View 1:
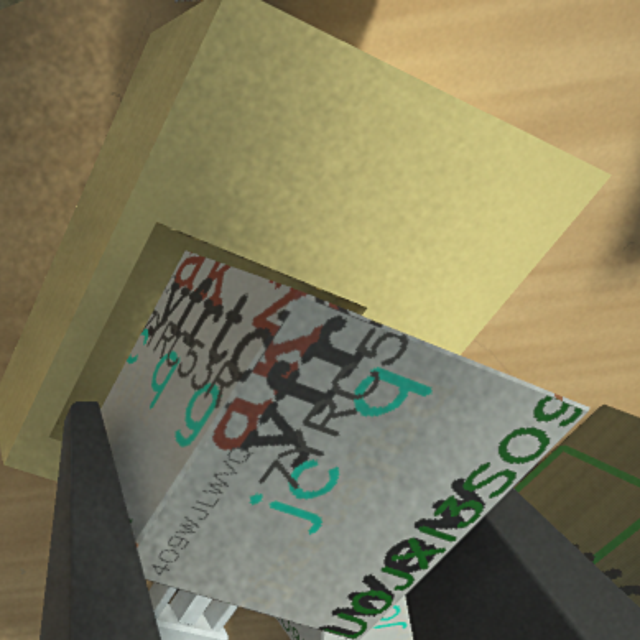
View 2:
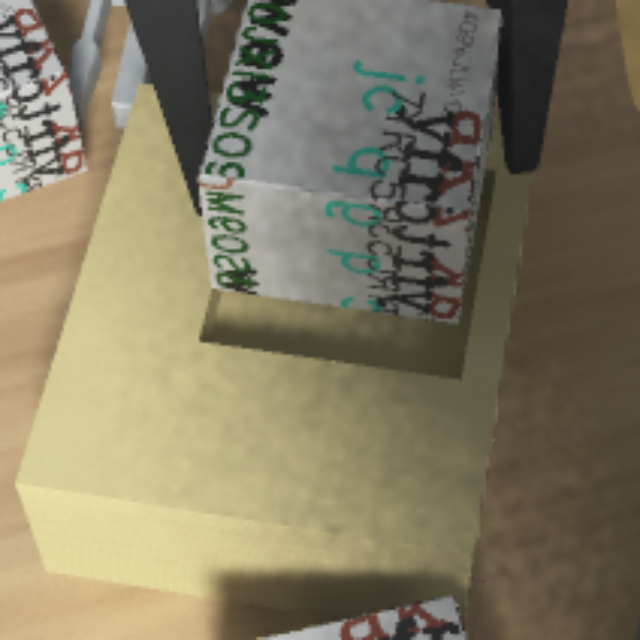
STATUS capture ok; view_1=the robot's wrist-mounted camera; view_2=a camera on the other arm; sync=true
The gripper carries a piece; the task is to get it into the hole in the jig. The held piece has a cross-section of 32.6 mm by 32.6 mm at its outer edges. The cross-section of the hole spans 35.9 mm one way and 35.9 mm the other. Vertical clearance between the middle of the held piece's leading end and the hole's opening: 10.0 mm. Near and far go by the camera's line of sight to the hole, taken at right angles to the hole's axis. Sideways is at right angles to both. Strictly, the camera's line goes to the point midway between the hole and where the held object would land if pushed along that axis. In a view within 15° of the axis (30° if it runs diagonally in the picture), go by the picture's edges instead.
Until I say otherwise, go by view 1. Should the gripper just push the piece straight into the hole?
Yes. It's lined up and straight, so guide it straight in.
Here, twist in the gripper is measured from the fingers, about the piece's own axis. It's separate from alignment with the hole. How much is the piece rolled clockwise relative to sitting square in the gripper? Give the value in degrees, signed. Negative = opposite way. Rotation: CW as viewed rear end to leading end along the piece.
19
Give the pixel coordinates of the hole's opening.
[198, 376]
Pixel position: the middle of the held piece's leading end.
[223, 403]
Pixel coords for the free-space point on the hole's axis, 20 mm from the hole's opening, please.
[265, 433]
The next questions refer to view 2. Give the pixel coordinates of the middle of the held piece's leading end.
[355, 208]
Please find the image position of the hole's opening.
[351, 253]
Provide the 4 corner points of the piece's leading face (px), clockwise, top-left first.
[260, 100], [491, 130], [458, 325], [211, 289]
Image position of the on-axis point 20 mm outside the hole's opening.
[351, 163]
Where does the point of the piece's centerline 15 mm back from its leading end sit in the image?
[355, 137]
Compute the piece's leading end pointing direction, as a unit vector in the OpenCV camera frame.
[0.02, 0.51, 0.86]
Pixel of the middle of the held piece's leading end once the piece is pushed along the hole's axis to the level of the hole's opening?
[355, 251]
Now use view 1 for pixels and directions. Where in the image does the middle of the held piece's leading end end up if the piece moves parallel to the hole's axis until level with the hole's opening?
[194, 377]
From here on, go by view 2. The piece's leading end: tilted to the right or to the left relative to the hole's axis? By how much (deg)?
0 deg
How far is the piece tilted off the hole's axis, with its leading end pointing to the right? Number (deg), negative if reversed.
0
